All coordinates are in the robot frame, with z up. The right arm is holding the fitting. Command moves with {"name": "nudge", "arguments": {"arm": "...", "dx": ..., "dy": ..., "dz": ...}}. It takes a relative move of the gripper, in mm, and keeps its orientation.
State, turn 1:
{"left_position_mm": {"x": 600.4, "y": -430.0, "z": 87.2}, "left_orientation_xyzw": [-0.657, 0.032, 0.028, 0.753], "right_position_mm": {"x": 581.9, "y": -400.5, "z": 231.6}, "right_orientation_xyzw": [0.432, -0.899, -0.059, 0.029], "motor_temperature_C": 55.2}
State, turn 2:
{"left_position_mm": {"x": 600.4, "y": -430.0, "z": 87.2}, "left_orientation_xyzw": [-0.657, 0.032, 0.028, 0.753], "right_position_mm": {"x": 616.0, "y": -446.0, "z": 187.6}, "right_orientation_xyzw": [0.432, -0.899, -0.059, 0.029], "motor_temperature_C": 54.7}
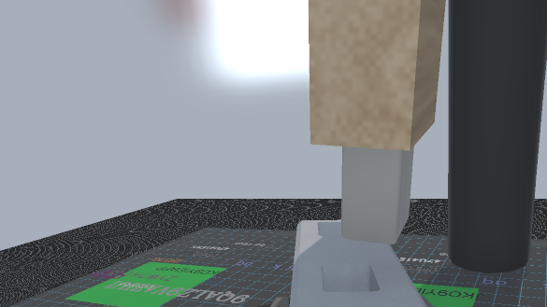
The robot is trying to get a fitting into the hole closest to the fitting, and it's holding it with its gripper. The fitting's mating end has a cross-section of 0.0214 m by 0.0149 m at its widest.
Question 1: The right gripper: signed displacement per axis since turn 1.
{"x": 34.1, "y": -45.5, "z": -44.0}
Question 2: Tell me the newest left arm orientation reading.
[-0.657, 0.032, 0.028, 0.753]
